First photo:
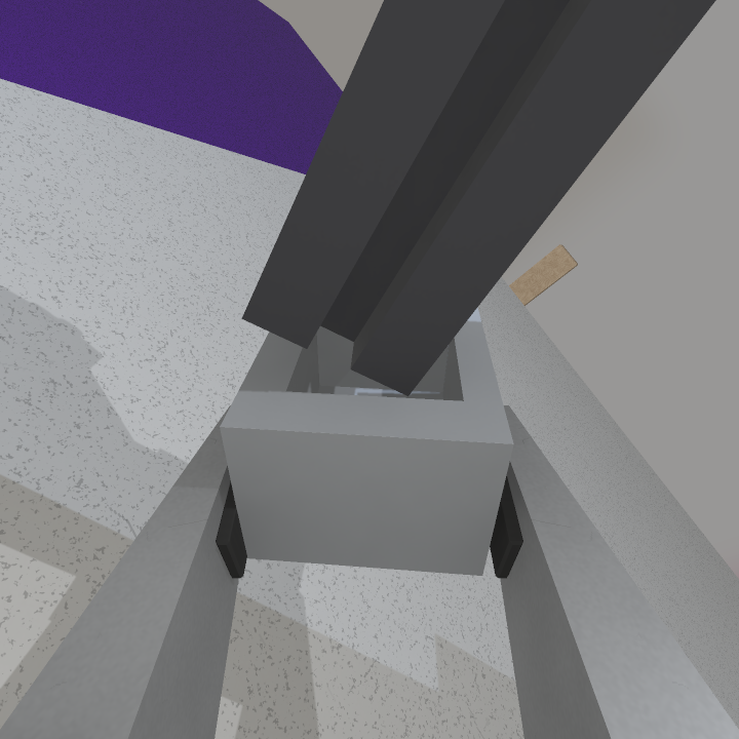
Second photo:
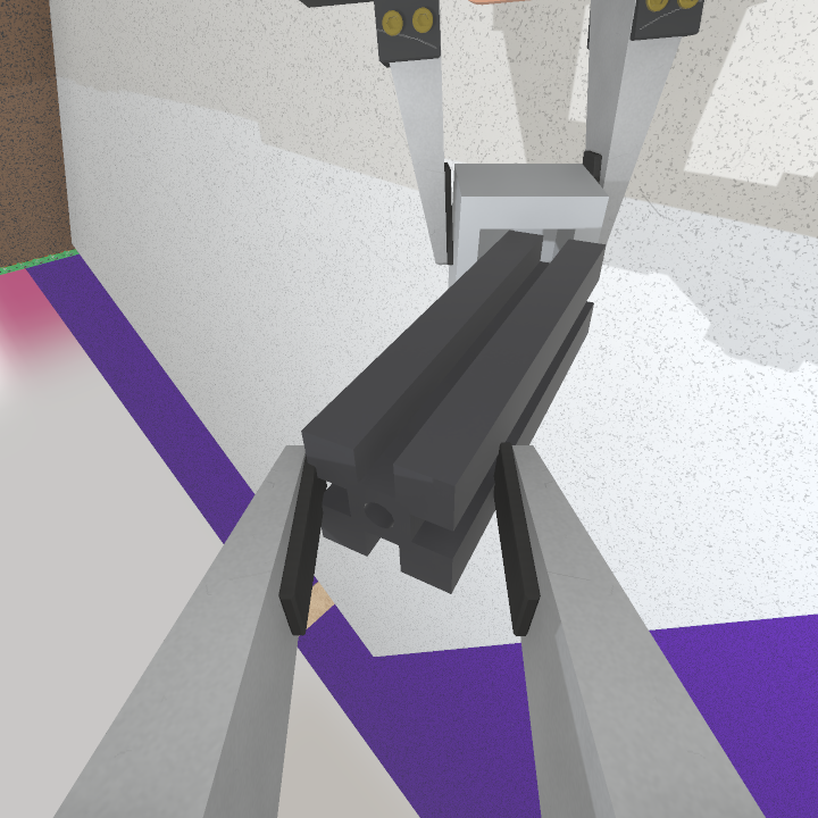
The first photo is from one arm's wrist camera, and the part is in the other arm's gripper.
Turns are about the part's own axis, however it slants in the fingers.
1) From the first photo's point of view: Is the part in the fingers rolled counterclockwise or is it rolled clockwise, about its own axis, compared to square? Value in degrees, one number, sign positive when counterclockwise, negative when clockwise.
2
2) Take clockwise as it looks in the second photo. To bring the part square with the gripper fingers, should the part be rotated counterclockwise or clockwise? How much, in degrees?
Clockwise, 2°
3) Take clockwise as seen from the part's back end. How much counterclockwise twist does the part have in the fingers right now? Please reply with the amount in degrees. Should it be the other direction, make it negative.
2
